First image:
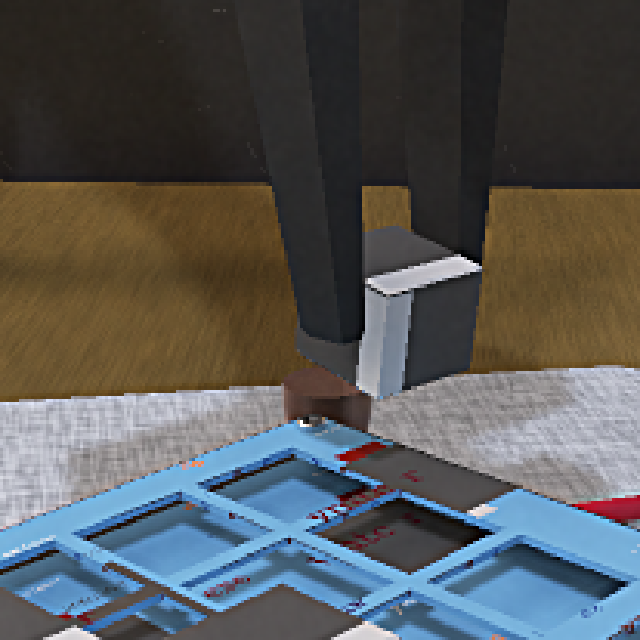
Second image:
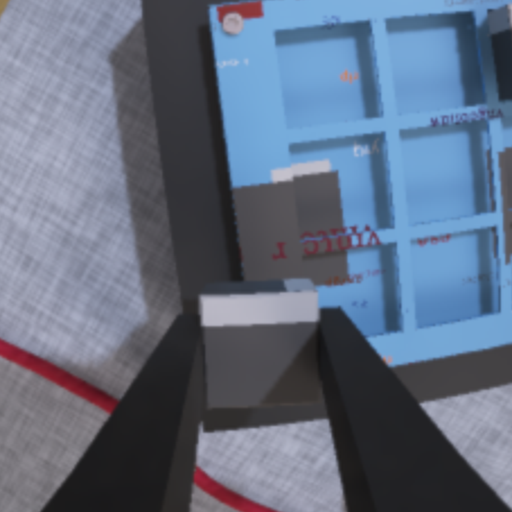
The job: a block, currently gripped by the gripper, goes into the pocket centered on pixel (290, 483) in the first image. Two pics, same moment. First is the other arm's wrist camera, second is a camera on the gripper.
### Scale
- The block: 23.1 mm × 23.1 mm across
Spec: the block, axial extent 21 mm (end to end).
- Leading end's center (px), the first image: (381, 362)
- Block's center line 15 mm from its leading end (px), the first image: (389, 285)
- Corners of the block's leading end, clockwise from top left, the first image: (299, 353), (385, 328), (464, 371), (377, 399)
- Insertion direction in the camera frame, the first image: [-0.01, 0.85, 0.52]
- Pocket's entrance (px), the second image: (354, 294)
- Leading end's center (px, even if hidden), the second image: (260, 330)
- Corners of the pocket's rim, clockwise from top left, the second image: (301, 255), (396, 241), (403, 331), (311, 345)
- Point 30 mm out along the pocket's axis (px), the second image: (377, 335)
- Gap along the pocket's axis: 16.6 mm
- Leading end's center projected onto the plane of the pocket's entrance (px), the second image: (259, 308)
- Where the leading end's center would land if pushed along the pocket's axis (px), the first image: (381, 446)

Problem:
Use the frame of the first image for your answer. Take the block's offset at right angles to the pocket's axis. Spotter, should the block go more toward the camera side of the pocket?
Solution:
Yes

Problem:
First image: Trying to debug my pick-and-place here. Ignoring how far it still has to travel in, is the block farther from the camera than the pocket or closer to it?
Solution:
Farther

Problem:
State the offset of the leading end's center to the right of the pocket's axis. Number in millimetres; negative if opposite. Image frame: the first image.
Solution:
17.1

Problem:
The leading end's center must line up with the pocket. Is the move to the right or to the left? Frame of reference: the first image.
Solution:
Left

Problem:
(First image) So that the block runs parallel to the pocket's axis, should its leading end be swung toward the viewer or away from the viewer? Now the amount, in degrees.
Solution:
Toward, 6°

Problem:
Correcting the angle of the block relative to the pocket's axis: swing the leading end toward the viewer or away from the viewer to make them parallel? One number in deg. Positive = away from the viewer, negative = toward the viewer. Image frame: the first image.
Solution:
-6

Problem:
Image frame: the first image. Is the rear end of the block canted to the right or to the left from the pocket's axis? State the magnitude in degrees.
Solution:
Right, 5°

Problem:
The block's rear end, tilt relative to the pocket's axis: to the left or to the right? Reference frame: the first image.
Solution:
Right
